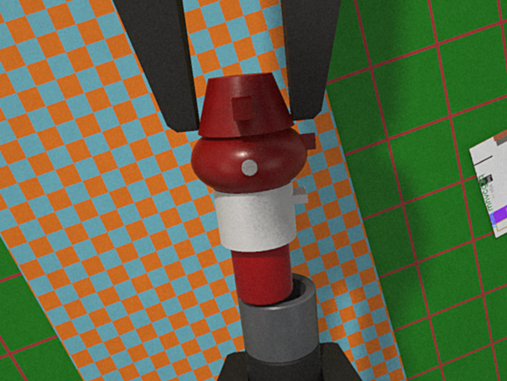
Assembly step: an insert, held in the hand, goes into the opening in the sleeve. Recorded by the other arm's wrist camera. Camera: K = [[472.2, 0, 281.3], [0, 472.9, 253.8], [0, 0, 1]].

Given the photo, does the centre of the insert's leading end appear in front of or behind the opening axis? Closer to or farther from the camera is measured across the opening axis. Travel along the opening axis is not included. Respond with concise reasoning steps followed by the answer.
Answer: Tip at [265, 291], opening at [276, 288]
Gap along the axis ≈ 1.5 mm
Pushed straight in, it lands at [265, 296]
Its miss has a component of 6.9 px toward the viewer
Scale that way ≈ 1.75 px/mm
Offset = 6.9 / 1.75 = 3.9 mm
=> In front

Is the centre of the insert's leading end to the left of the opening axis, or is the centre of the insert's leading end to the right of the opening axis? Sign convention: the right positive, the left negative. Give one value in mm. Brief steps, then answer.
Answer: Tip at [265, 291], opening at [276, 288]
Gap along the axis ≈ 1.5 mm
Pushed straight in, it lands at [265, 296]
Its miss has a component of 11.4 px to the left
Scale that way ≈ 3.81 px/mm
Offset = 11.4 / 3.81 = 3.0 mm
=> -3.0
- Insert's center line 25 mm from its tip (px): [254, 197]
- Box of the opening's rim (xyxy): [246, 275, 305, 303]
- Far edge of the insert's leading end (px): [264, 280]
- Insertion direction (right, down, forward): [0.09, 0.92, 0.39]
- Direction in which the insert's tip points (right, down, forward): [0.09, 0.92, 0.39]
